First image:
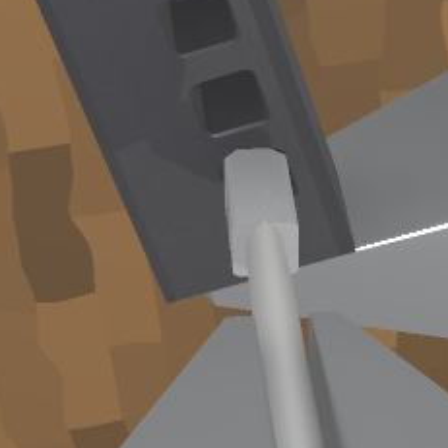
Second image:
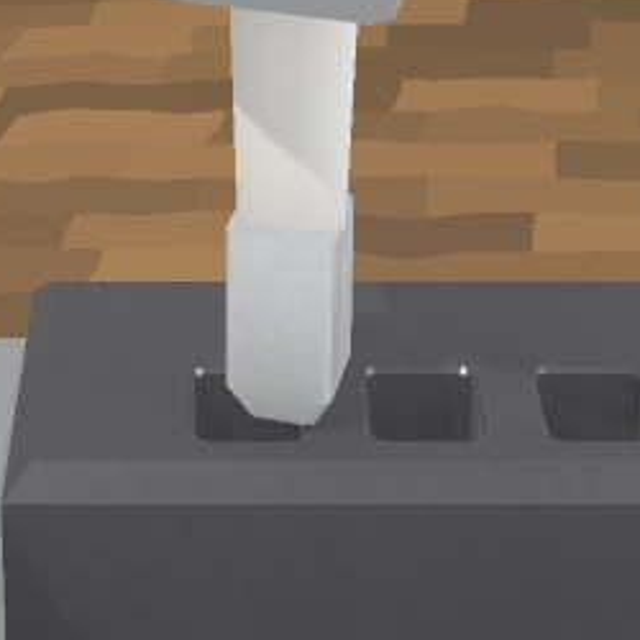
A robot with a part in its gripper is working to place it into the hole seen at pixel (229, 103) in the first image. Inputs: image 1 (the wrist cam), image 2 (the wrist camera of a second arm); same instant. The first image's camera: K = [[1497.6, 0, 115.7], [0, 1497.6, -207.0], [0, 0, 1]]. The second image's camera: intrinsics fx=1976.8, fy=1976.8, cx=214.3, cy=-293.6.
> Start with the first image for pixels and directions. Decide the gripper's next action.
Roll the part 16° anticlockwise, as seen from its back end. Shift the part 2 mm to the left and 8 mm toward the viewer. Then push it straight in.
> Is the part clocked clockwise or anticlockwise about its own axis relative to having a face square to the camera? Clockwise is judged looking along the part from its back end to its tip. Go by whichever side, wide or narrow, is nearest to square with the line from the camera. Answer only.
Clockwise
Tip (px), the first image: (253, 164)
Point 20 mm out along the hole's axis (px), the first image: (248, 231)
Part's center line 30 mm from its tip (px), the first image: (283, 376)
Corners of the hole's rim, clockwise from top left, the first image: (188, 87), (251, 69), (270, 119), (208, 137)
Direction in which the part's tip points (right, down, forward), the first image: [-0.01, -0.42, 0.91]
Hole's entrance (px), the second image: (422, 402)
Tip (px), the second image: (289, 400)
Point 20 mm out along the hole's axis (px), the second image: (432, 119)
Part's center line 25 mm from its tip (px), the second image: (293, 39)
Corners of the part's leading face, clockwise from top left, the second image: (264, 375), (329, 387), (314, 426), (247, 415)
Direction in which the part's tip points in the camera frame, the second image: [0.00, 0.96, 0.27]
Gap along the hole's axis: 0 mm
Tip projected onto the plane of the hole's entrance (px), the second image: (289, 403)
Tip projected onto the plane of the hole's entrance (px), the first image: (253, 163)
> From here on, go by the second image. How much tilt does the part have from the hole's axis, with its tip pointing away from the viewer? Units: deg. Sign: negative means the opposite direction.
-1
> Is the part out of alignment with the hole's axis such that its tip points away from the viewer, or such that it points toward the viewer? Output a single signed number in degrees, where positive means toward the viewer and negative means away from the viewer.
1
